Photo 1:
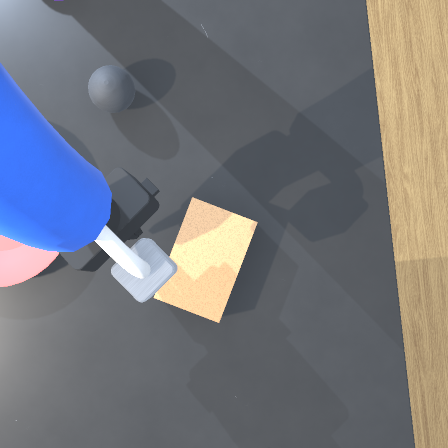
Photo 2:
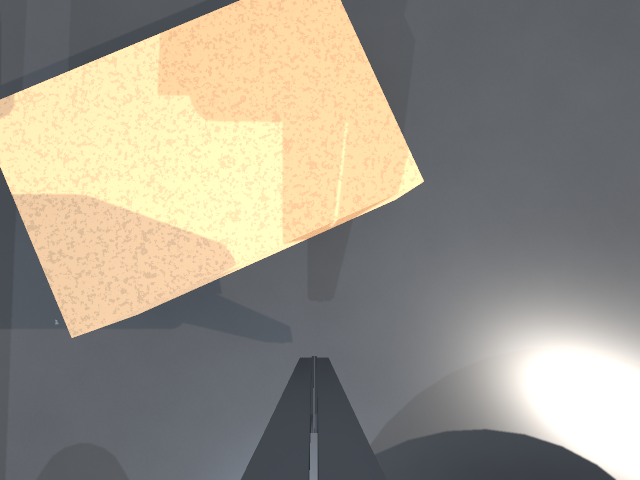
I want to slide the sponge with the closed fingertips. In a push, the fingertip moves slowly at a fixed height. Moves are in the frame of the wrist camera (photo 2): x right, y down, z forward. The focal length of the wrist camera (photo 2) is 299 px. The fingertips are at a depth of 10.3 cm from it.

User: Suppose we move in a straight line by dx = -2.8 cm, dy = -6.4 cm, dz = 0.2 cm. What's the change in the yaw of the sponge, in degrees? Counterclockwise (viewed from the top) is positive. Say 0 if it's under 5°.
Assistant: 0
